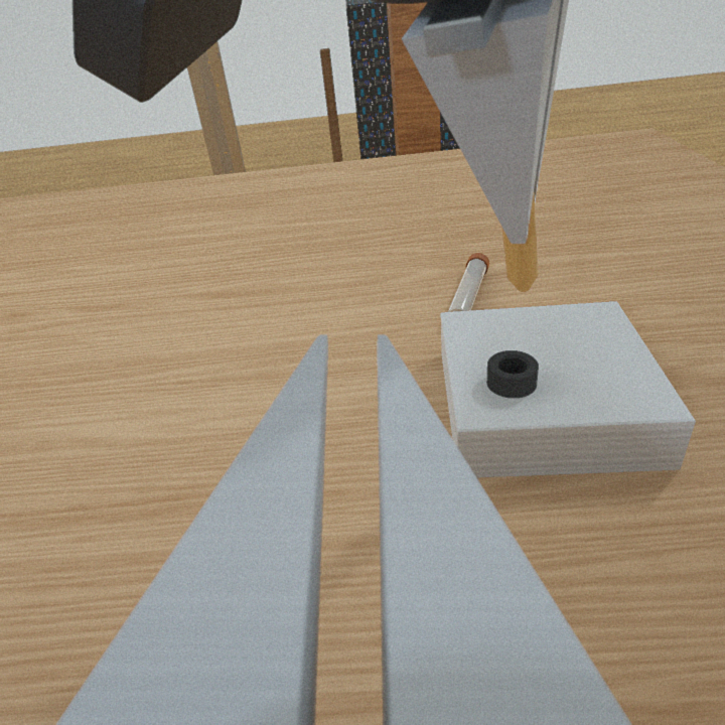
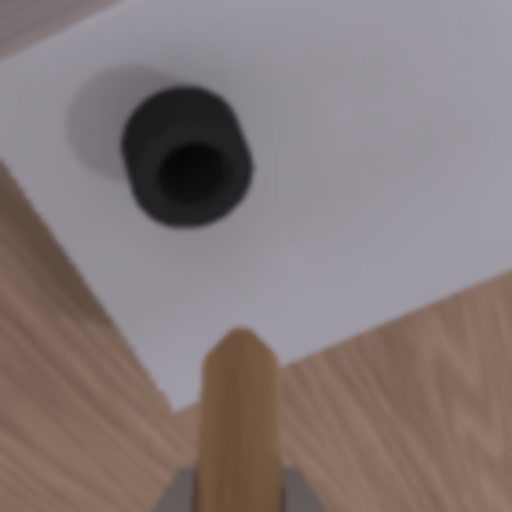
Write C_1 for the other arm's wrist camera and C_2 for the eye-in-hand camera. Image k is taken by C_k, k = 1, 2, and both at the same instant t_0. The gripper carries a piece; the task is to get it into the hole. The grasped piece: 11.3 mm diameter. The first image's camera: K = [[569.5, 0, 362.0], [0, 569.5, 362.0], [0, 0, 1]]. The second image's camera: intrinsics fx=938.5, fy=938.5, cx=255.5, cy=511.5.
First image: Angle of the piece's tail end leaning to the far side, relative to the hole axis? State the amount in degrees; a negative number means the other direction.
-12.9
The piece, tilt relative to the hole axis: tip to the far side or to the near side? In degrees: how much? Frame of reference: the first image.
Far side, 12.9°
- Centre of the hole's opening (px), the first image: [512, 363]
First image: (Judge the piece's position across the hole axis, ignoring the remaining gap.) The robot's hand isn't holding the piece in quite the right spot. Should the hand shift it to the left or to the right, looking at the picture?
It should shift it to the left.
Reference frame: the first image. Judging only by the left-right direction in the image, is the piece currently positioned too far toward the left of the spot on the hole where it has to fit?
No
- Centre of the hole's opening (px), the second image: [193, 178]
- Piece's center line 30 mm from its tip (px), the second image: [239, 492]
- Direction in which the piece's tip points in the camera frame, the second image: [0.00, -0.77, 0.64]
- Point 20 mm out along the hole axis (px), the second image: [218, 256]
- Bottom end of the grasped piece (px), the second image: [241, 338]
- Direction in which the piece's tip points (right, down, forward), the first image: [0.26, 0.67, 0.70]
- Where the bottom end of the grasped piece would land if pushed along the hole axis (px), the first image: [518, 364]
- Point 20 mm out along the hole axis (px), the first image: [515, 323]
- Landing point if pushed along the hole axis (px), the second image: [193, 190]
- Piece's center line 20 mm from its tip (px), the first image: [520, 245]
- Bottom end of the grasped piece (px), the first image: [523, 288]
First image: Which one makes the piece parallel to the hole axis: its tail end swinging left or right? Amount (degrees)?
Right, 6.6°
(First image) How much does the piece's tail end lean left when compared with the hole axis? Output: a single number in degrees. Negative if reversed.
6.6
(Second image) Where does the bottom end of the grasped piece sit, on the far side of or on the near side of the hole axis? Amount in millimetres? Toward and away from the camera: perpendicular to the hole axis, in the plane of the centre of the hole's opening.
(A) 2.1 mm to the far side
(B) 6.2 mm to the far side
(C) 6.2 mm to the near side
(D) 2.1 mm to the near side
A
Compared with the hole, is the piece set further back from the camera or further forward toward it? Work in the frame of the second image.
Further back
